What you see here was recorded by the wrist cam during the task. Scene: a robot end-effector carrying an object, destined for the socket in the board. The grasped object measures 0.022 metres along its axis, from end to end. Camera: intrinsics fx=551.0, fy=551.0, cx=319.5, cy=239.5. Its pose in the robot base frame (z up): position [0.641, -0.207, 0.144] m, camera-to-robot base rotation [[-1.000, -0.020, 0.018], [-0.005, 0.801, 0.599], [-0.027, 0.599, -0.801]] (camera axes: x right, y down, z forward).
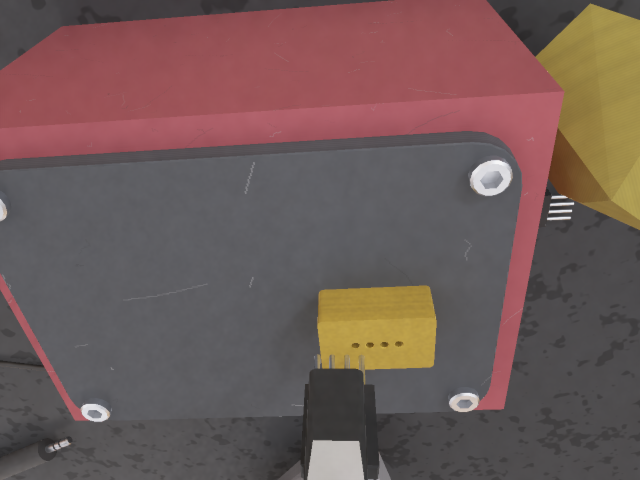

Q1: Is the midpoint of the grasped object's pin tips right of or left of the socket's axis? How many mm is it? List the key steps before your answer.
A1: Leading end at (339,356), socket at (377,345)
Gap along the axis ≈ 2.5 mm
Pushed straight in, it lands at (339,345)
Its miss has a component of 37.7 px left
Scale that way ≈ 5.65 px/mm
Offset = 37.7 / 5.65 = 6.7 mm
Answer: 6.7 mm left
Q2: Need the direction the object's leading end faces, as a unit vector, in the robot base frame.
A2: [0.00, 0.00, -1.00]
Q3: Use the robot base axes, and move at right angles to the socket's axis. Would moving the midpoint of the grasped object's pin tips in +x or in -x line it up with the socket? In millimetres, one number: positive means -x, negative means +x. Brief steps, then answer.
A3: Move right ≈ 6.7 mm, along [-1.00, -0.07, 0.00]
Move away from the camera ≈ 0.2 mm, along [-0.07, 1.00, 0.00]
x: 6.7 × -1.0 + 0.2 × -0.07 = -6.7 mm
Answer: 6.7
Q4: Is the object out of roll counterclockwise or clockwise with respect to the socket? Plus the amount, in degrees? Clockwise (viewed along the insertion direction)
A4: 4° clockwise
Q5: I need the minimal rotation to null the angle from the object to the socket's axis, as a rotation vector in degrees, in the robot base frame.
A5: [0, 0, 0]
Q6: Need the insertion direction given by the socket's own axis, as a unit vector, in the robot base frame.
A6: [0.00, 0.00, -1.00]
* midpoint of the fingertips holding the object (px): (336,418)
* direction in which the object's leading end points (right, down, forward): [0.03, -0.60, 0.80]
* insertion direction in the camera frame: [0.03, -0.60, 0.80]
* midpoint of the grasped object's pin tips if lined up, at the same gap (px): (377,356)
